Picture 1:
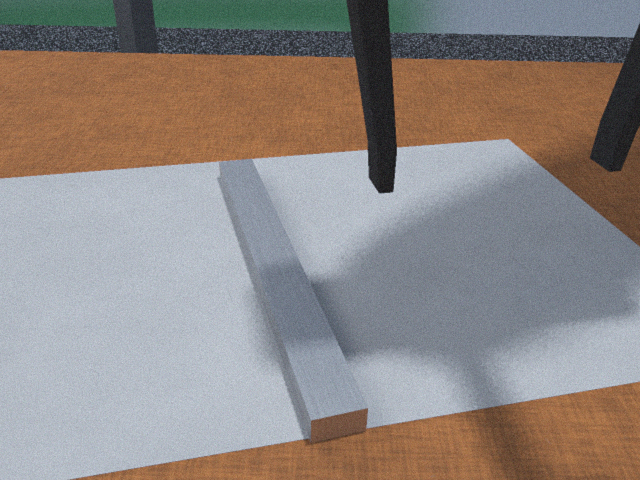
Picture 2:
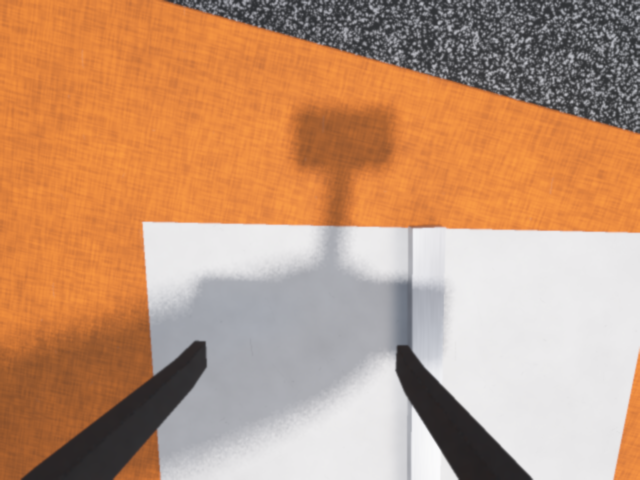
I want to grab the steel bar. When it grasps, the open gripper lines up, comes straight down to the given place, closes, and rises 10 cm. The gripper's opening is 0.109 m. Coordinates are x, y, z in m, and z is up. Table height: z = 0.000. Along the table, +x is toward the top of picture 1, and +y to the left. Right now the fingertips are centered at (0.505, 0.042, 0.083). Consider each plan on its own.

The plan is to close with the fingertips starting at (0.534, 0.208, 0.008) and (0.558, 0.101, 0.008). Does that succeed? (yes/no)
yes

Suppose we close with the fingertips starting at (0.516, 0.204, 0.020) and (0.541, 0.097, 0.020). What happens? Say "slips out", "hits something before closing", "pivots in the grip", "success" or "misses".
misses

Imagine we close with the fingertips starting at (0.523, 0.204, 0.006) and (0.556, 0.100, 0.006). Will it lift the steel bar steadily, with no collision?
Yes.

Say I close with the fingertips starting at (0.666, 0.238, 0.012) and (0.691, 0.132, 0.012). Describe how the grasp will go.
The fingers miss it, and close on air.

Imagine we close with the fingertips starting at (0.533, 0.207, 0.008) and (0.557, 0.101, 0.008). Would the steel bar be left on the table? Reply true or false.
false

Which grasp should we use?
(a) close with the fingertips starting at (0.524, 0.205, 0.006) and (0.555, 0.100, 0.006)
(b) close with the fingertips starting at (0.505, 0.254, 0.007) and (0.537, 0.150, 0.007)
(a)

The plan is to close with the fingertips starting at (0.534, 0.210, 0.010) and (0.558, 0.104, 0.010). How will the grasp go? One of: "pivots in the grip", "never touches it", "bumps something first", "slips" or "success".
success

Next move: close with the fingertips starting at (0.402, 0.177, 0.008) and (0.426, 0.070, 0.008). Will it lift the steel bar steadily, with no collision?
No

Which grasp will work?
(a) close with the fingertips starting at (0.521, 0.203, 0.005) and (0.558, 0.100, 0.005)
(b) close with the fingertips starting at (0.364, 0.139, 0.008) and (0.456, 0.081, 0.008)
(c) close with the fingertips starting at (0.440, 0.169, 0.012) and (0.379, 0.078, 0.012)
(a)
